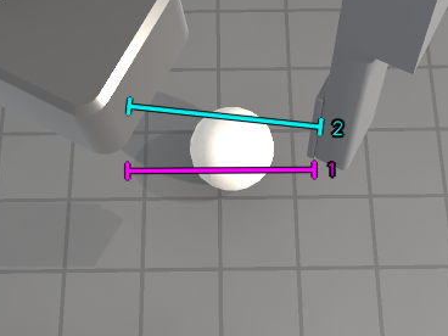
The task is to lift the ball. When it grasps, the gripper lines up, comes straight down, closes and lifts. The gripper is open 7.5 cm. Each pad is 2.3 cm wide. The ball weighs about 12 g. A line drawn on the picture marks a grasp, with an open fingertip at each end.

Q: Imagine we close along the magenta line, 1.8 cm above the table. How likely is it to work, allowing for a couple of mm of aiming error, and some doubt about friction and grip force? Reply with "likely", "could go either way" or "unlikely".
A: likely
